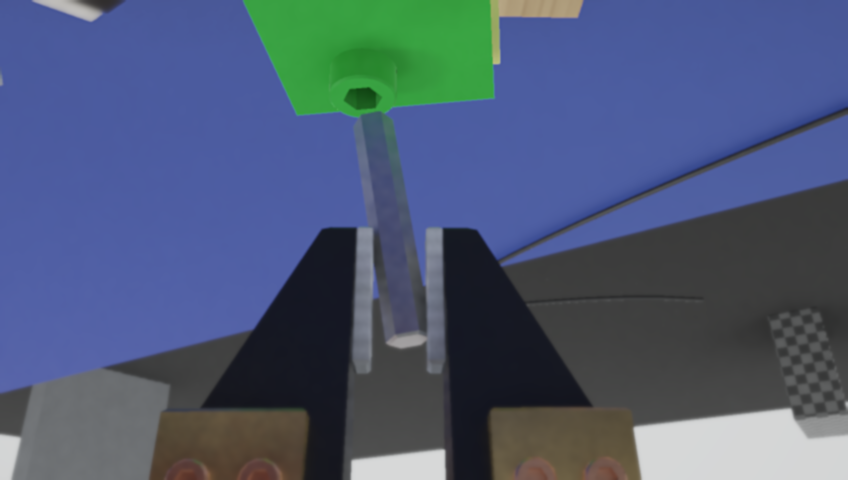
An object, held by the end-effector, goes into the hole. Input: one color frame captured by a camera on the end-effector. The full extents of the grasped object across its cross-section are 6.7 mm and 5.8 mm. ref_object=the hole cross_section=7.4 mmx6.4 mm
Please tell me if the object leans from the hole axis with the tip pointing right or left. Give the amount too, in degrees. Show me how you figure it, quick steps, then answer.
Tip at [372, 121]
30 mm back along its center line: [400, 285]
If it were straight, that would be at [369, 288]
The difference has a component of 30.2 px right
At about 6.78 px/mm, that's 30.2 / 6.78 = 4.5 mm
Its back end leans asin(4.5 / 30) = 9° that way, so its tip points left
Final answer: 9° left
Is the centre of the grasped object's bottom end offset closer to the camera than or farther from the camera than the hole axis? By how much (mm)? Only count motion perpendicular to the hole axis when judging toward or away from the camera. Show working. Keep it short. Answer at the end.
Tip at [372, 121], hole at [362, 98]
Gap along the axis ≈ 10.9 mm
Pushed straight in, it lands at [373, 69]
Its miss has a component of 29.7 px closer to the camera
Scale that way ≈ 3.58 px/mm
Offset = 29.7 / 3.58 = 8.3 mm
Final answer: 8.3 mm closer
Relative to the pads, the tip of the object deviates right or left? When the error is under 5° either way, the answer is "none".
left
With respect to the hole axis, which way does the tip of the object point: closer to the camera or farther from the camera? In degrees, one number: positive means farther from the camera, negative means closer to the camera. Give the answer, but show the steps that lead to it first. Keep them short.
If it were straight, the object would be seen about 54° from end-on
It's seen about 54° from end-on
Its back end leans 54 - 54 = 0°
Final answer: 0
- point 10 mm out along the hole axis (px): [361, 144]
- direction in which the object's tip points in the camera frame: [-0.17, -0.89, 0.43]
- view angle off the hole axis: 52°
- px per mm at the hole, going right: 5.5
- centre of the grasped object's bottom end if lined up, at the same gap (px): [361, 148]
